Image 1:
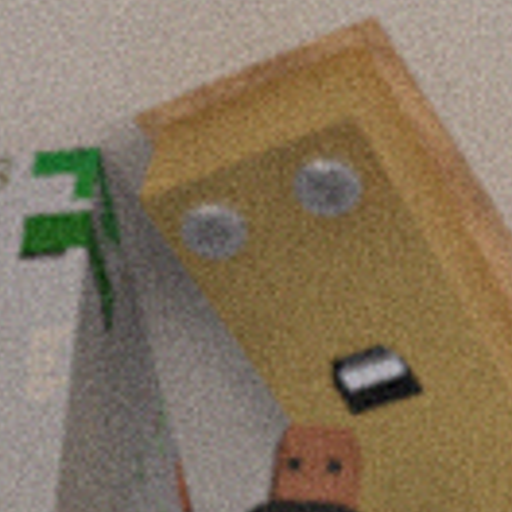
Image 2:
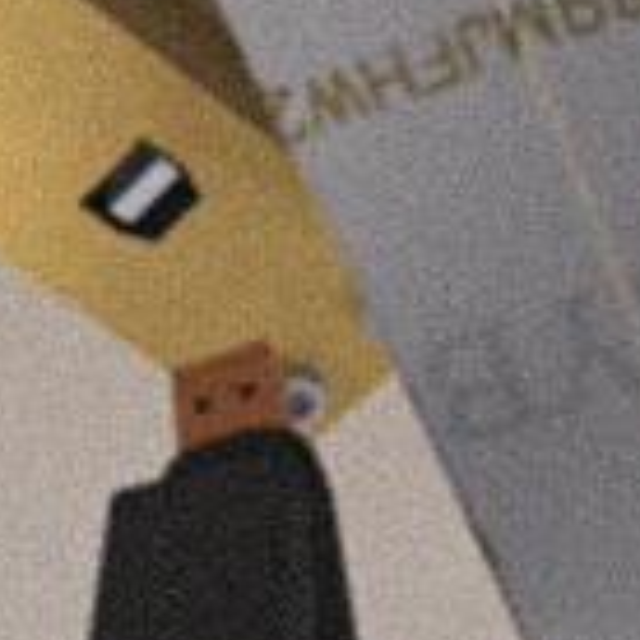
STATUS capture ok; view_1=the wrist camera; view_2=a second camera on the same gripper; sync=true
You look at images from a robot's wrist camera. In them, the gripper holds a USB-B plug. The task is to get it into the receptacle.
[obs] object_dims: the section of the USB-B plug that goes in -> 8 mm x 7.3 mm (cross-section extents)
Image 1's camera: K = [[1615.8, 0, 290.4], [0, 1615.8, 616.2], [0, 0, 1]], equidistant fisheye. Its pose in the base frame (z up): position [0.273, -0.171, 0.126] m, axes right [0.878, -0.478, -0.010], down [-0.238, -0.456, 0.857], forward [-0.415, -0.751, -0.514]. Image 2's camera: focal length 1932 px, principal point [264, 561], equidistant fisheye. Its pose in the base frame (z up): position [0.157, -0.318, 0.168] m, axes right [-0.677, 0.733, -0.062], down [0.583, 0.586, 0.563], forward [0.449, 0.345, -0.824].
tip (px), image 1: [319, 453]
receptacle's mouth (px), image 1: [372, 378]
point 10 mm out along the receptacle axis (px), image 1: [366, 444]
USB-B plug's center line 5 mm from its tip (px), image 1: [314, 490]
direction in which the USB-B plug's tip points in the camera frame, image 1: [0.10, -0.73, 0.67]
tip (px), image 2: [234, 386]
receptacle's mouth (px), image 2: [145, 196]
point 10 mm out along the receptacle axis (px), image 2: [148, 259]
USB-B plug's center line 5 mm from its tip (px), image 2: [239, 426]
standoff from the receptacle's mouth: 19.7 mm
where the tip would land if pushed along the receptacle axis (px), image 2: [219, 251]
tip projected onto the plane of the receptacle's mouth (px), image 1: [336, 319]
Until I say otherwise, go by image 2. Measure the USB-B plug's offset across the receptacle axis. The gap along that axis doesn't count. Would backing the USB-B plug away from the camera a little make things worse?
Yes
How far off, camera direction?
6.2 mm too far from the camera.
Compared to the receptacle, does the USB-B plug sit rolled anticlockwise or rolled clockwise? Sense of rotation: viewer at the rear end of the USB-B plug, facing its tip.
clockwise
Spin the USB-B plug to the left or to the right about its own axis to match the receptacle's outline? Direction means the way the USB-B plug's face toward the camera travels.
left
